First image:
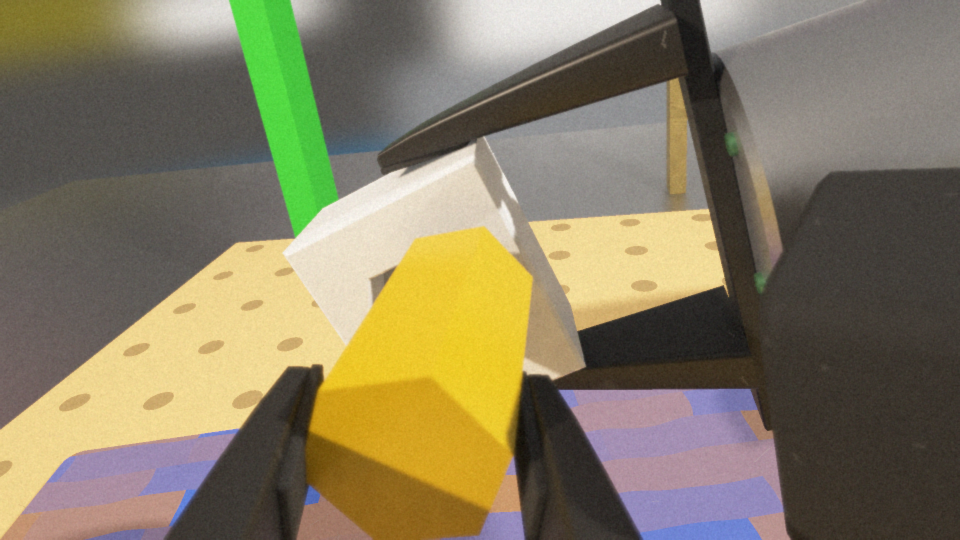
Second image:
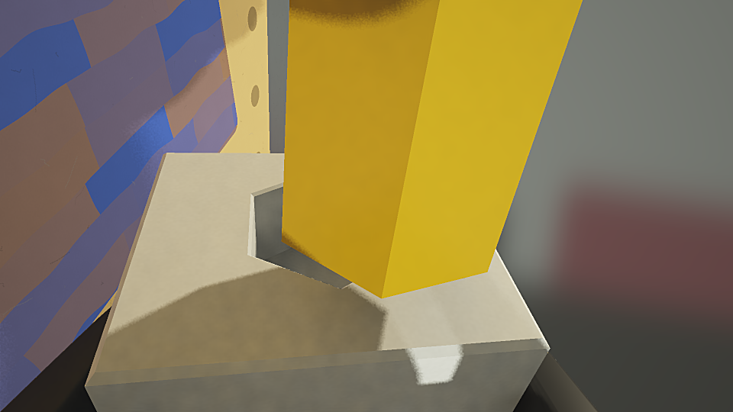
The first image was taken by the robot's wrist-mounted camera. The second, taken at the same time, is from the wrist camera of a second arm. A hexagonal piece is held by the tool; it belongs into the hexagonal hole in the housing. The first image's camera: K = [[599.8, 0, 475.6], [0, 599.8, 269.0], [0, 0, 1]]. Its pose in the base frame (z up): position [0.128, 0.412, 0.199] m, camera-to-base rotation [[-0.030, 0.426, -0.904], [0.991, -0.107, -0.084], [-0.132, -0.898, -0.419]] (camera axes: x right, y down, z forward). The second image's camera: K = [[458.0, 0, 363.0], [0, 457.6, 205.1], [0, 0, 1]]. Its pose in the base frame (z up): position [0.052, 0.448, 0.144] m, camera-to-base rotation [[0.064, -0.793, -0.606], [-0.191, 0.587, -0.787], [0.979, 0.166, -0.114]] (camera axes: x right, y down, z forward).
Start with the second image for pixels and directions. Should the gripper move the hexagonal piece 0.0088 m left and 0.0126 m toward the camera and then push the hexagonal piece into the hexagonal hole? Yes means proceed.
No. That move goes the wrong way. Tilt the hexagonal piece's rear end 5.5 degrees toward the camera, pivoting on its tip. Roll it 14.4 degrees counterclockwise, as seen from its rear end. Shift the hexagonal piece 0.0088 m left and 0.0126 m away from the camera. Then slide it straight in.
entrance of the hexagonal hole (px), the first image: [426, 312]
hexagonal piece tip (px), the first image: [464, 288]
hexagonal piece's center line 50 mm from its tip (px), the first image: [411, 437]
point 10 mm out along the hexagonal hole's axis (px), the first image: [421, 332]
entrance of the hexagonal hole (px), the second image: [330, 219]
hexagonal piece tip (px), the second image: [386, 223]
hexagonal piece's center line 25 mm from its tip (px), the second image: [419, 41]
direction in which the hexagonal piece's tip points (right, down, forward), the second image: [-0.12, 0.84, 0.53]
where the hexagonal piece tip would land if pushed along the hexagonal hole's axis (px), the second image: [377, 277]
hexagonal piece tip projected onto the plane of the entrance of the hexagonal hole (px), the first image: [466, 268]
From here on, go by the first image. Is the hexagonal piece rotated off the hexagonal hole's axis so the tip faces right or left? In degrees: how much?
right, 5.2 degrees
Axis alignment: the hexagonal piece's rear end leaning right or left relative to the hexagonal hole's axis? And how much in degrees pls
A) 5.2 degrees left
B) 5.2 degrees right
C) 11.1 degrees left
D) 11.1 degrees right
A
